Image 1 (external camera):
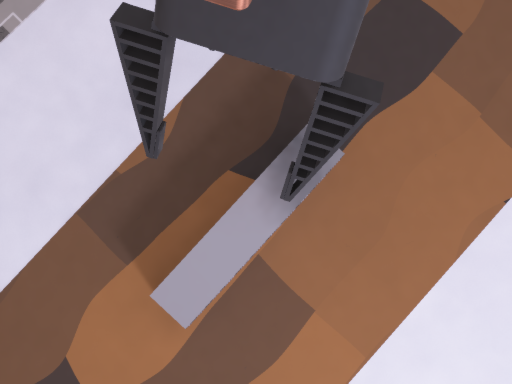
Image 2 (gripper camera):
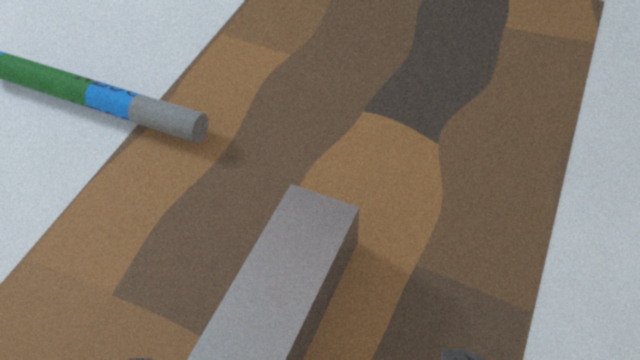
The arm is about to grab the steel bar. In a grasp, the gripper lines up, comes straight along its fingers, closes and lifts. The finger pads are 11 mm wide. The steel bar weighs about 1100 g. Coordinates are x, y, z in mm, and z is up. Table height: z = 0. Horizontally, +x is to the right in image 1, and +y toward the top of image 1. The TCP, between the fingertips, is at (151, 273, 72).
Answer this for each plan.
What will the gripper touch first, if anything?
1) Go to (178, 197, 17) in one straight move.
The steel bar
